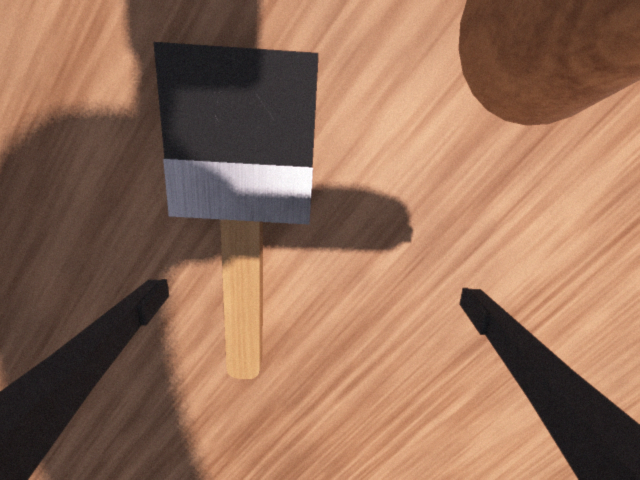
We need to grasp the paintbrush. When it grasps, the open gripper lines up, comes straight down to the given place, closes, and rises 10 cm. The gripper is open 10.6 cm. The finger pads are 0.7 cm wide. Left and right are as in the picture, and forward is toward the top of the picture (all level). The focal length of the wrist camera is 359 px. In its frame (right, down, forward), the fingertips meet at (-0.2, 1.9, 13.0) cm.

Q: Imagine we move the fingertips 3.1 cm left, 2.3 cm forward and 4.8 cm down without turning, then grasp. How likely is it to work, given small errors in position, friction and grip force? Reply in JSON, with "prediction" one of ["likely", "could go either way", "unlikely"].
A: {"prediction": "likely"}

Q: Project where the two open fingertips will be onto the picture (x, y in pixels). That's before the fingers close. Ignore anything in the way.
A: (136, 193) and (364, 201)

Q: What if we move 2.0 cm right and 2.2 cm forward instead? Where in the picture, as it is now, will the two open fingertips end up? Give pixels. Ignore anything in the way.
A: (218, 229) and (528, 238)

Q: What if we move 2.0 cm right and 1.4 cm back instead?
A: (228, 321) and (508, 329)

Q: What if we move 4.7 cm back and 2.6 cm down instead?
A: (205, 347) and (426, 353)
